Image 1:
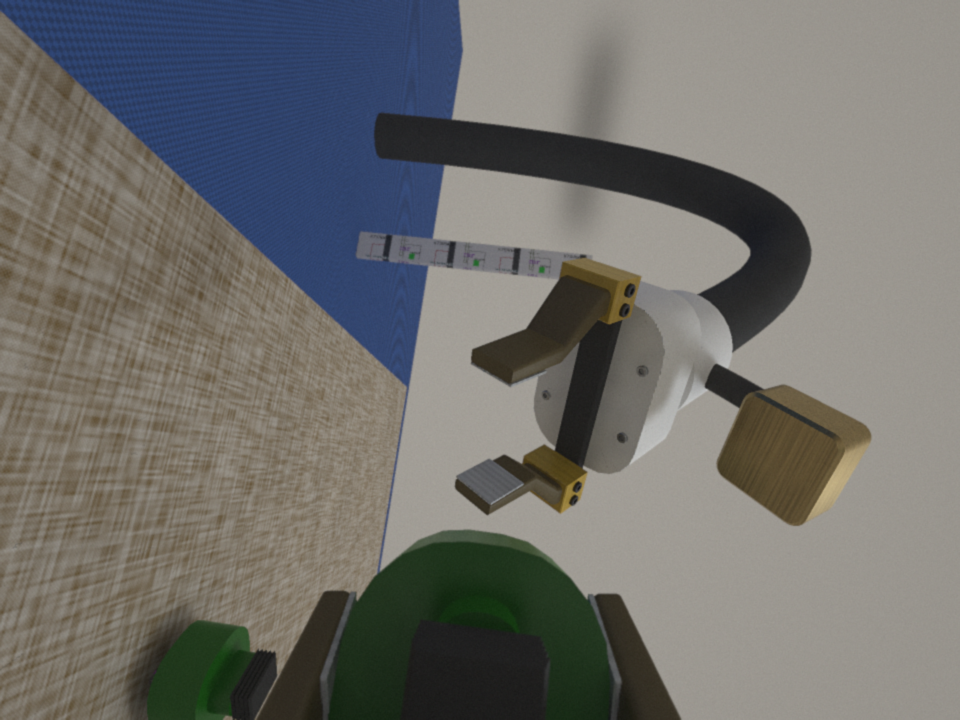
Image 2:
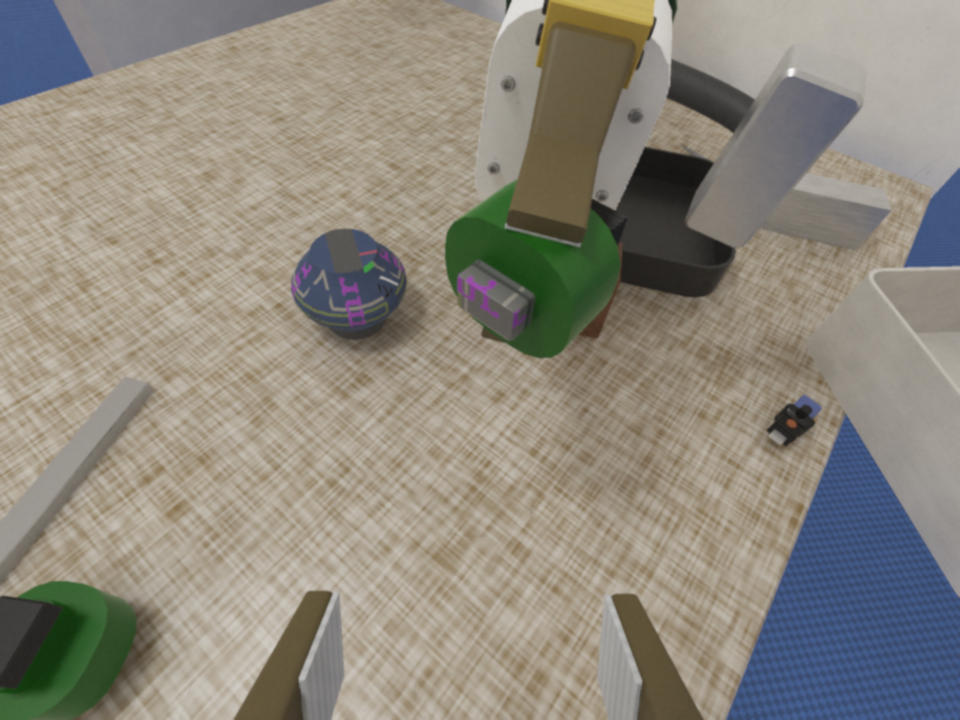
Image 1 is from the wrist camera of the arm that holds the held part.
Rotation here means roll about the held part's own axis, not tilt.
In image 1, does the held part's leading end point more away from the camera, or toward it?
away
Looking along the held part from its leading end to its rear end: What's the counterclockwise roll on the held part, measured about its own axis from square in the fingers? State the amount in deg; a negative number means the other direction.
+7
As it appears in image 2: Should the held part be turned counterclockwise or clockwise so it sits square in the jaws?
clockwise
